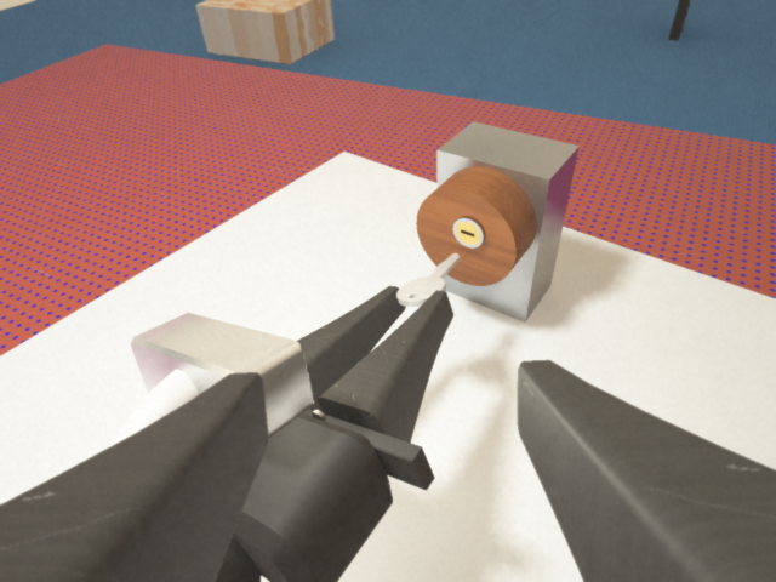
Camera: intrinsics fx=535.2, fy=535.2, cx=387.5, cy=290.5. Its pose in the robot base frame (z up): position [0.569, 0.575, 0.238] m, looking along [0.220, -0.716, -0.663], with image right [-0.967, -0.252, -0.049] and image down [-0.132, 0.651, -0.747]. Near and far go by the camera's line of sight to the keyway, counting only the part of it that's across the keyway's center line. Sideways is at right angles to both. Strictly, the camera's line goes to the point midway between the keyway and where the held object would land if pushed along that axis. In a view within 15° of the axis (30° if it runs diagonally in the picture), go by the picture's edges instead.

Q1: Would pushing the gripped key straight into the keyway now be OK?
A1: No. Tilt the gripped key's rear end 5° further from the camera, pivoting on its tip. Roll it 20° clockwise, as seen from its rear end. Move the gripped key 3 mm to the left and 3 mm nearer to the camera. Then slide it straight in.
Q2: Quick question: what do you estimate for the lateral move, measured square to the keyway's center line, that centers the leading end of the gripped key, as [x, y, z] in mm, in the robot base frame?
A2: [1.2, -0.5, 4.0]
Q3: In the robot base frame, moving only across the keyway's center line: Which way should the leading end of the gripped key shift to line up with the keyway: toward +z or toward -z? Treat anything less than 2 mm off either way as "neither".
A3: +z
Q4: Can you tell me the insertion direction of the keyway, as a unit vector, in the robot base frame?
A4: [-0.34, -0.94, 0.00]
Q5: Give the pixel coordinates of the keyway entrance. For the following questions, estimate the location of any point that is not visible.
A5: [467, 233]
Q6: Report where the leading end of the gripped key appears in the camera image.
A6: [455, 255]
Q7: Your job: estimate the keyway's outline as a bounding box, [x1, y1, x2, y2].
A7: [460, 229, 474, 237]
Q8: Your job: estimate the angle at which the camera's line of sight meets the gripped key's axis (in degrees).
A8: 41
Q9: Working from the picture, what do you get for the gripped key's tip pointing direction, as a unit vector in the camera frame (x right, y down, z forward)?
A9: [0.54, -0.52, 0.66]
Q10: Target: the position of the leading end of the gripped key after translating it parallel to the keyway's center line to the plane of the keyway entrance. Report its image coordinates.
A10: [469, 240]
